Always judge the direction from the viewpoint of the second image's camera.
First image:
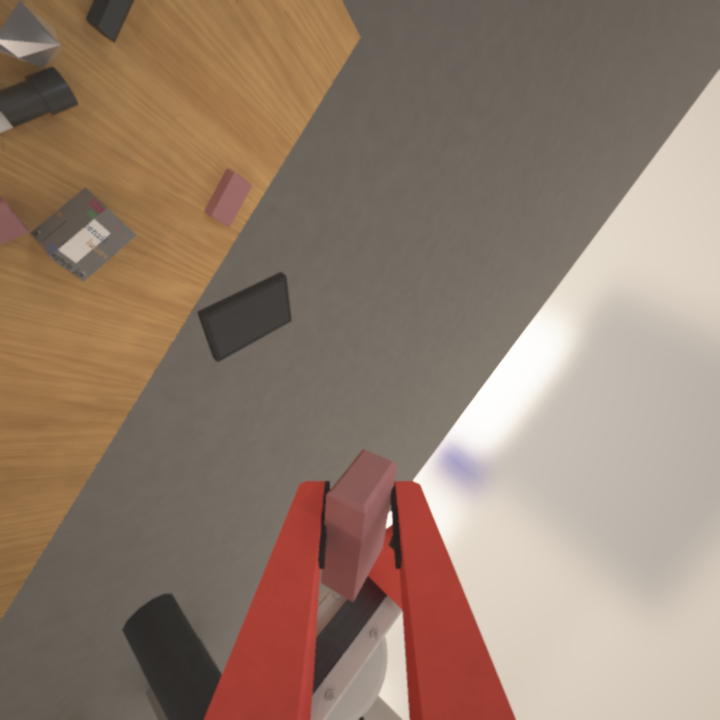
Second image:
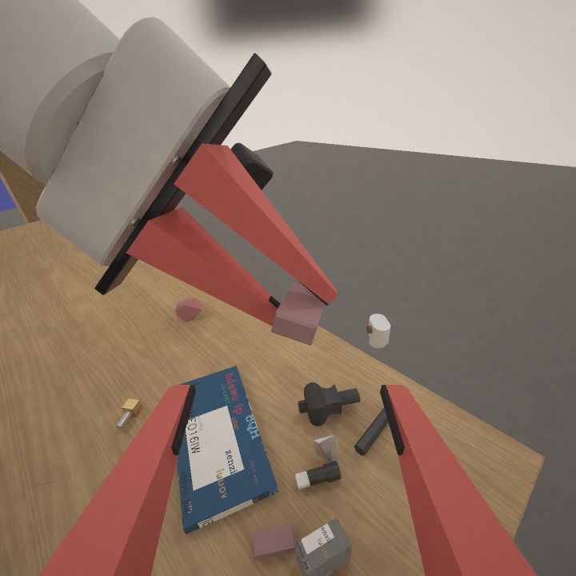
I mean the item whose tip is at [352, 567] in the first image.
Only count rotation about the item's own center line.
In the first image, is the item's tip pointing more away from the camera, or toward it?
Away
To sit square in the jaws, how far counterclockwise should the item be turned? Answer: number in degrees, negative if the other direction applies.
-28
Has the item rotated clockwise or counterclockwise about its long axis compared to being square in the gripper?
Counterclockwise
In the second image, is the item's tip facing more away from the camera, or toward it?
Toward
